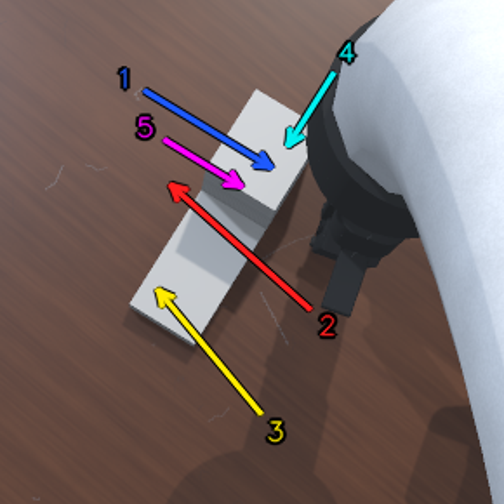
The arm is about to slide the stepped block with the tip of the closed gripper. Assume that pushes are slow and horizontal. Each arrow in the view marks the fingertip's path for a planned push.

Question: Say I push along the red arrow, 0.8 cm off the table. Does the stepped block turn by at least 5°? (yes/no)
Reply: yes
